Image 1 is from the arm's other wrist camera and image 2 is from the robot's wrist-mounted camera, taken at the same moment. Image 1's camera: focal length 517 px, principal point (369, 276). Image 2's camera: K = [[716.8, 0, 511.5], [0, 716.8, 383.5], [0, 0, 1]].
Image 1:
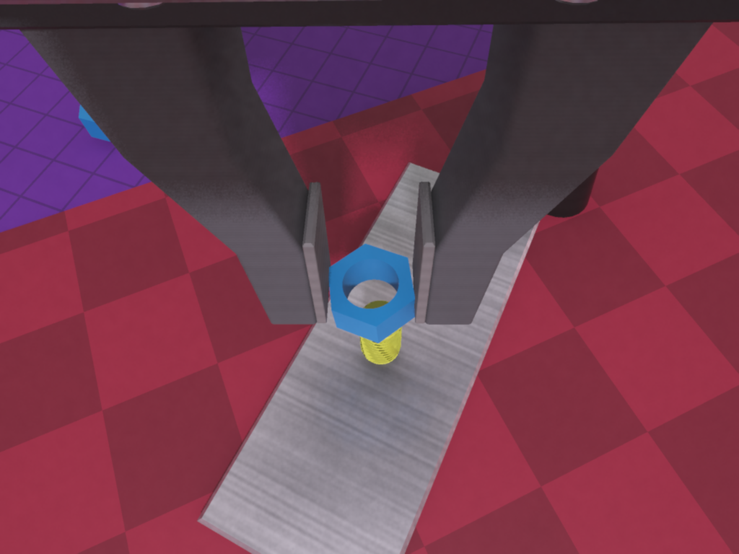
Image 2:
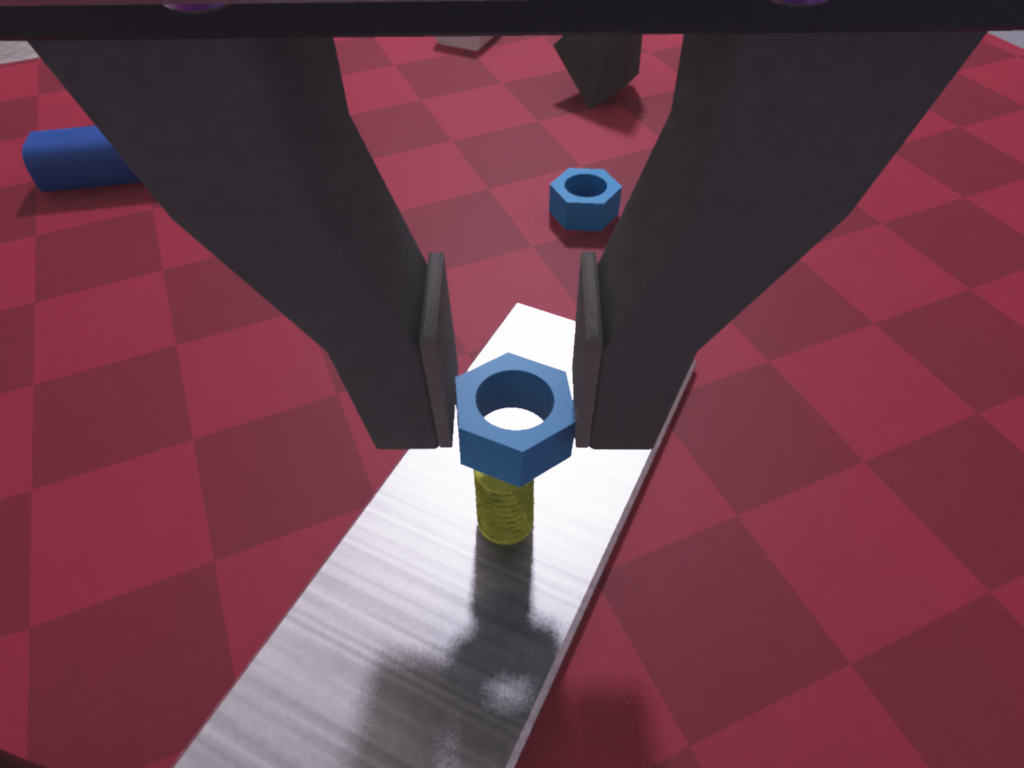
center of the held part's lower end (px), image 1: (373, 302)
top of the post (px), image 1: (380, 319)
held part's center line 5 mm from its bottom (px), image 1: (371, 291)
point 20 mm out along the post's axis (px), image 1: (379, 274)
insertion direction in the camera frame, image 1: [0.02, 0.49, 0.87]
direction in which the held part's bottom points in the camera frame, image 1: [0.07, 0.49, 0.87]
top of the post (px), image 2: (503, 465)
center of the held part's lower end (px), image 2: (512, 436)
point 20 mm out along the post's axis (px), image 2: (501, 378)
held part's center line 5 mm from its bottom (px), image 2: (513, 414)
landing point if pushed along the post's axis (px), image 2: (513, 467)
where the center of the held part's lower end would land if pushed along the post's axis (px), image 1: (373, 318)
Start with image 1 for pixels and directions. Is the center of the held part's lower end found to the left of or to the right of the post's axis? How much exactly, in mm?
left, 1.4 mm
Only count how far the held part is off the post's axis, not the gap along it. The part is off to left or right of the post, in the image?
Left
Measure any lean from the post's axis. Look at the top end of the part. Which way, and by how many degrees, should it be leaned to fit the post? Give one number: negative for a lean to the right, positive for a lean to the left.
-3°
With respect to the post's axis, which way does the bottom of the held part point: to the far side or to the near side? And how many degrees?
0°
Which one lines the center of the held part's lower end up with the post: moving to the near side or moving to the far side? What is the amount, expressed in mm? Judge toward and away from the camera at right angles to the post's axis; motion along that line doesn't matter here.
near side, 0.3 mm
